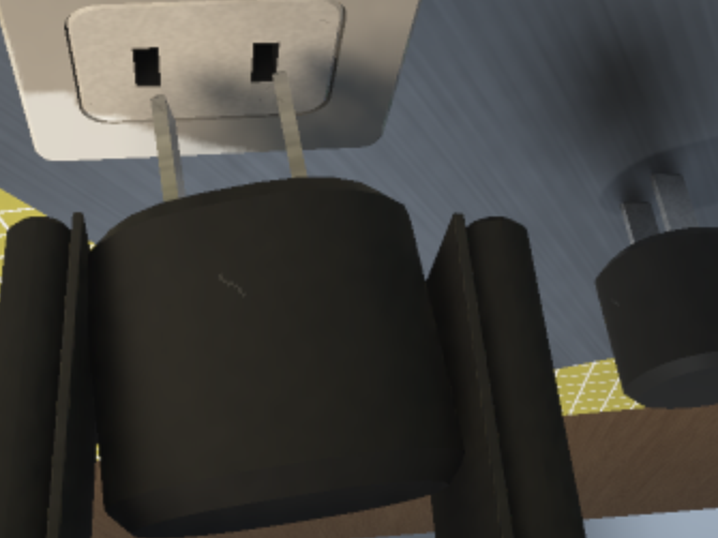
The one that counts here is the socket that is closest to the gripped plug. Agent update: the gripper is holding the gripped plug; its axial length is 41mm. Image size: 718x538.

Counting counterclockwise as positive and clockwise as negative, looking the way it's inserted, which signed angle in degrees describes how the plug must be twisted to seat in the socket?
-9°

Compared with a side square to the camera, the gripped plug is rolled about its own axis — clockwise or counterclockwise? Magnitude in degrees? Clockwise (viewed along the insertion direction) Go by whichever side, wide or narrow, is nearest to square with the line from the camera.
Counterclockwise, 4°

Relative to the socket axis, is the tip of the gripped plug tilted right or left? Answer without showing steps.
Left

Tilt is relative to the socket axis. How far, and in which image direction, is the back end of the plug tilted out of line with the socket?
5° to the right

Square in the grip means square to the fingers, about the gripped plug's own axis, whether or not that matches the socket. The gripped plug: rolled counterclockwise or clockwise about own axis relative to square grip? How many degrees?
Counterclockwise, 9°

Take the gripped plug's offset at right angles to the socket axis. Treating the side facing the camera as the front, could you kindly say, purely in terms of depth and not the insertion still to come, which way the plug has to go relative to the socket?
Toward the back

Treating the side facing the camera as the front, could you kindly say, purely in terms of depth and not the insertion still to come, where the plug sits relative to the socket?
In front of it

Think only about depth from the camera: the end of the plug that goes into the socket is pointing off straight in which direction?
Toward the camera

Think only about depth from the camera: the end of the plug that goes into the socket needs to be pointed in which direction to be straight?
Away from the camera

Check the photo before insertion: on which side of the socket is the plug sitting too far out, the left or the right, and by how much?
The right, 1.5 mm

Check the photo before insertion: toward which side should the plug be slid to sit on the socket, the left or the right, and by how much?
The left, 1.5 mm
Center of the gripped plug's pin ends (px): (221, 95)
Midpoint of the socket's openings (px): (205, 65)
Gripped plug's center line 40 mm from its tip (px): (287, 496)
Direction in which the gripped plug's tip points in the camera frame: [-0.14, -0.88, 0.45]
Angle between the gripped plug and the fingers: 11°
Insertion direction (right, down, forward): [-0.05, -0.85, 0.52]
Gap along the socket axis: 4.4 mm
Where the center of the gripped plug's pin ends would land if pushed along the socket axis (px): (219, 60)
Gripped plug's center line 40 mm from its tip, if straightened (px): (250, 493)
